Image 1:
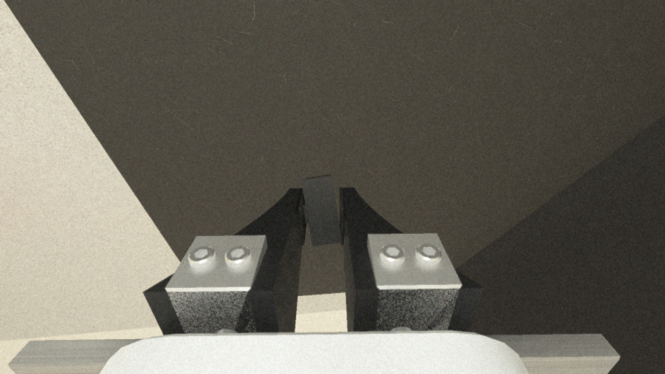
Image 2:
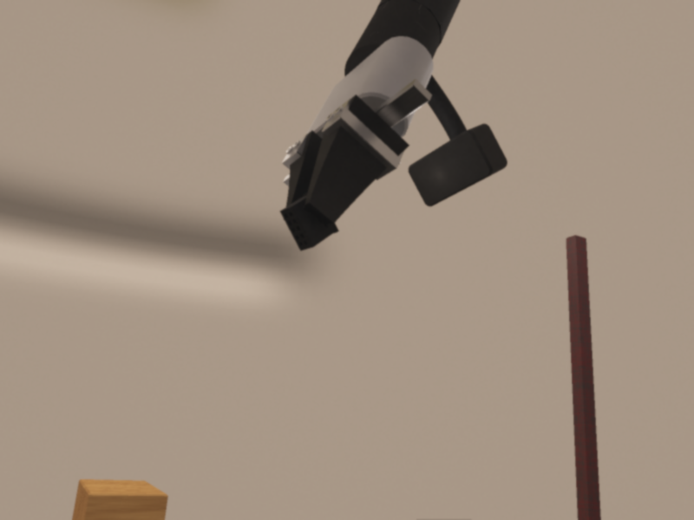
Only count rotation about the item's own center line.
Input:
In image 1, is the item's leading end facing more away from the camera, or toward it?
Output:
Away

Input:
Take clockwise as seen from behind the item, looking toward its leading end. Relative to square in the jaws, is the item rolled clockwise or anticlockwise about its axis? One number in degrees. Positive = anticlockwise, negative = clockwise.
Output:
8.3

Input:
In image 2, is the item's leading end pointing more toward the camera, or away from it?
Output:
Toward

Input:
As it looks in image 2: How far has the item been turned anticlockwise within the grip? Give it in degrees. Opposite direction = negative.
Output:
-8.3

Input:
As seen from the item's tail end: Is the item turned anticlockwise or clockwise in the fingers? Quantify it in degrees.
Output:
Anticlockwise, 8.3 degrees

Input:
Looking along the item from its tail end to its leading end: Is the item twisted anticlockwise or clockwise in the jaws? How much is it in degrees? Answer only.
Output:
Anticlockwise, 8.3 degrees
